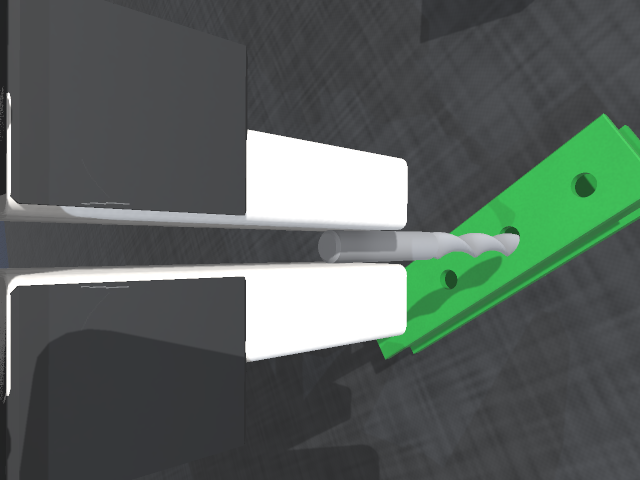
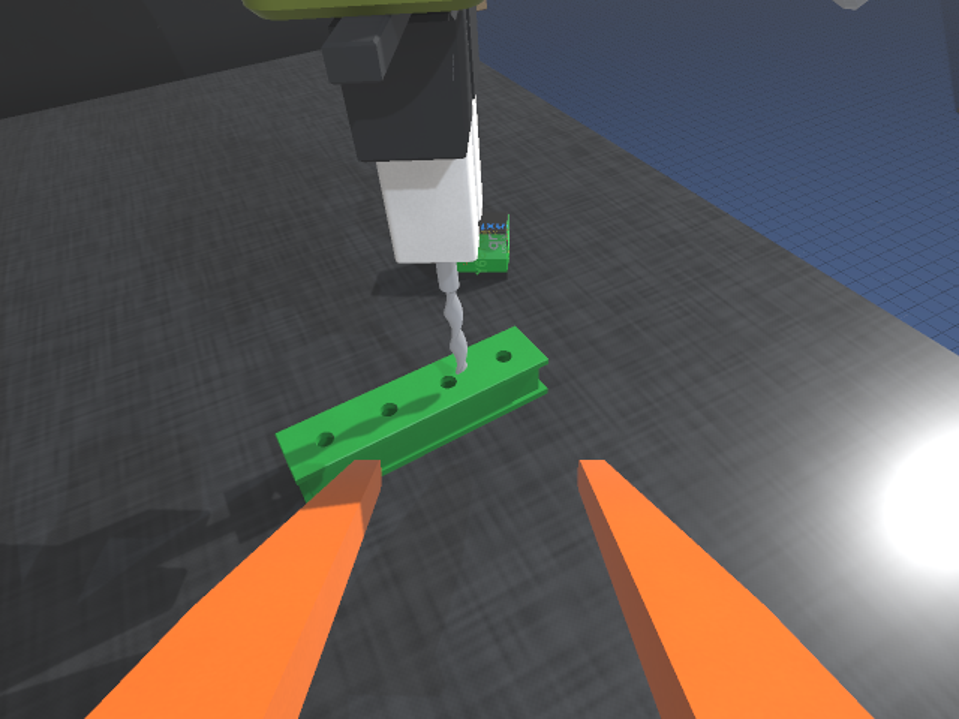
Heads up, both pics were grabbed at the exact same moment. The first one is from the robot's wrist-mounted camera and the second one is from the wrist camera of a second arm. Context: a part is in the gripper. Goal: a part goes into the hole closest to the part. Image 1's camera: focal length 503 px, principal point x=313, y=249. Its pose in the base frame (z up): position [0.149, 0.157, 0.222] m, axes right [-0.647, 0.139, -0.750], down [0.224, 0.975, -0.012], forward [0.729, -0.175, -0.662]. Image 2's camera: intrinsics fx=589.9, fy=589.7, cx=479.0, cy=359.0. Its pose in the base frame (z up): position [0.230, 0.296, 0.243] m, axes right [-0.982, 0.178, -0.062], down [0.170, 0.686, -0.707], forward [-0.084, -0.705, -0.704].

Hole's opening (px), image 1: x=509, y=237
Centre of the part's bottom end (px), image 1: x=512, y=244
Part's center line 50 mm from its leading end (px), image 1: x=401, y=246
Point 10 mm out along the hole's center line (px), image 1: x=492, y=236
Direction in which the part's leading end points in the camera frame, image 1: [0.76, -0.01, 0.65]
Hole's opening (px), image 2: x=448, y=382
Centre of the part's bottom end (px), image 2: x=461, y=368
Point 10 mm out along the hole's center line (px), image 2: x=445, y=364
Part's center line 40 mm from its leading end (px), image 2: x=449, y=287
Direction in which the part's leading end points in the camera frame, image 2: [0.08, 0.69, 0.72]
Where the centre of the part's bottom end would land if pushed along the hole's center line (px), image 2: x=463, y=386
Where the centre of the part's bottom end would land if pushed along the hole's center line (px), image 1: x=529, y=245

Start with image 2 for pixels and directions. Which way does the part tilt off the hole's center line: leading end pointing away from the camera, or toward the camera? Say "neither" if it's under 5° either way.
neither

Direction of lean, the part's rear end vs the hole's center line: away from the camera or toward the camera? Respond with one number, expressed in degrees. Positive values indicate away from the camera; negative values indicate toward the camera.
-1

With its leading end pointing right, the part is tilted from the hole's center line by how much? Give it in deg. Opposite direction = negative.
1

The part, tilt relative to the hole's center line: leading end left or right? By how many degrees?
Right, 1°

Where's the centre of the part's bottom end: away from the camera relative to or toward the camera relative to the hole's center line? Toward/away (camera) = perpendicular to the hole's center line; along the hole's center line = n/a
Toward

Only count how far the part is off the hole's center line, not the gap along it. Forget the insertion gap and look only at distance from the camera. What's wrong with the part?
Too close to the camera.

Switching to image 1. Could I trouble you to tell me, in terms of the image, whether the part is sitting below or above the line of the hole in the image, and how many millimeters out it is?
Below, 2 mm

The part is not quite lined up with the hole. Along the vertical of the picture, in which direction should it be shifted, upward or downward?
Upward
